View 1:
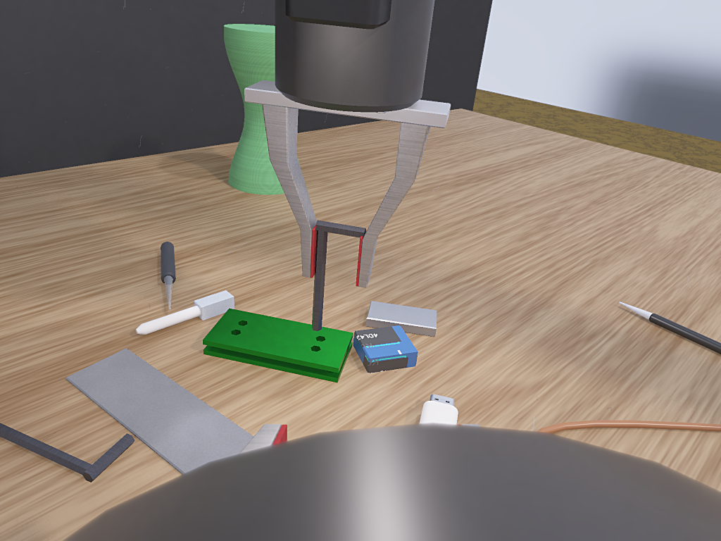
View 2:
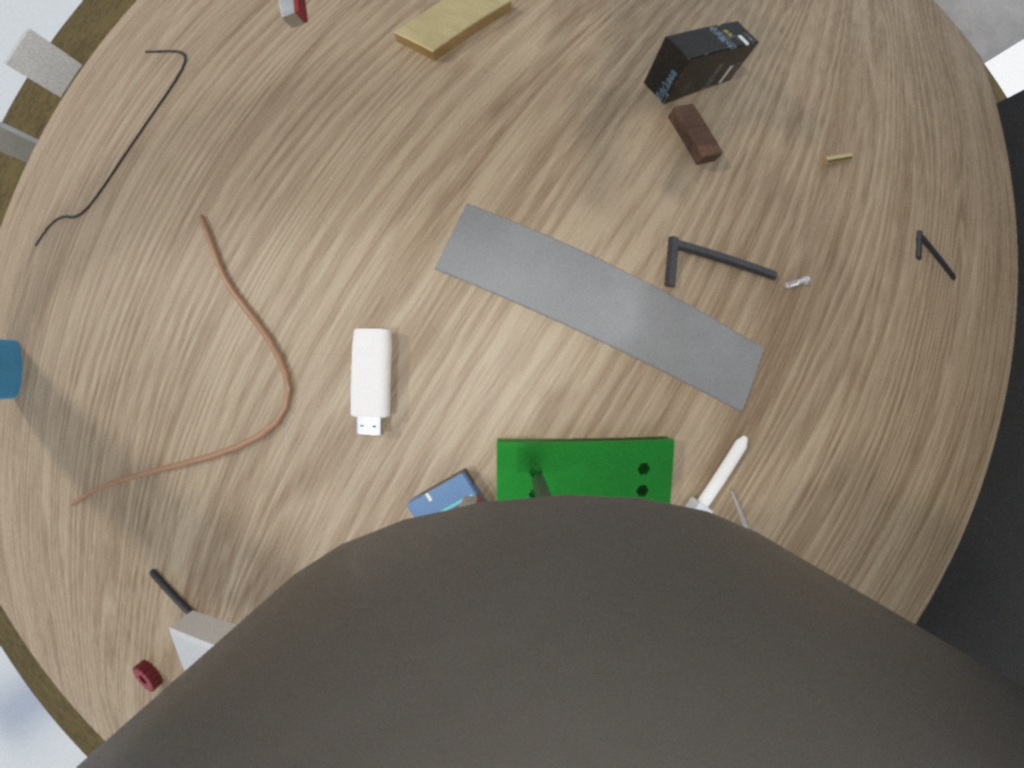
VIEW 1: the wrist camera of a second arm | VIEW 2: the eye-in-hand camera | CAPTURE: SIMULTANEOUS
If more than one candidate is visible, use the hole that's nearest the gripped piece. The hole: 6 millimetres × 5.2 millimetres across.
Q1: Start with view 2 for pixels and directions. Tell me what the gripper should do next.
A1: It's lined up and straight, so guide it straight in.

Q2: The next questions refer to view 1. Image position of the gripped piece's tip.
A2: (316, 328)

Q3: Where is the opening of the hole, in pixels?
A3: (315, 348)

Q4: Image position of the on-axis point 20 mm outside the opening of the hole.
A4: (317, 318)

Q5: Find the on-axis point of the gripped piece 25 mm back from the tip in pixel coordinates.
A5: (318, 289)

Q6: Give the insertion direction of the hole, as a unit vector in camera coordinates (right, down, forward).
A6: [-0.08, 0.88, 0.47]

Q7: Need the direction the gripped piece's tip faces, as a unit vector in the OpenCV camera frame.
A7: [-0.08, 0.88, 0.48]

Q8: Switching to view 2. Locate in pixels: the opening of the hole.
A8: (536, 472)

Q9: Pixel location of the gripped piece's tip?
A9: (538, 480)

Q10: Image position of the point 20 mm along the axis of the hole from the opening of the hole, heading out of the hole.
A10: (539, 484)

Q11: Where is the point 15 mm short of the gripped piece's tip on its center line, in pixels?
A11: (541, 491)

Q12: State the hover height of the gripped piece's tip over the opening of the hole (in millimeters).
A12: 13

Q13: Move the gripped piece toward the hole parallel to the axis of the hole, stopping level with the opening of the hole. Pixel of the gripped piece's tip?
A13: (536, 472)

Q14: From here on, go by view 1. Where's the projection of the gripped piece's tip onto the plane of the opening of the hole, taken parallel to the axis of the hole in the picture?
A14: (315, 348)
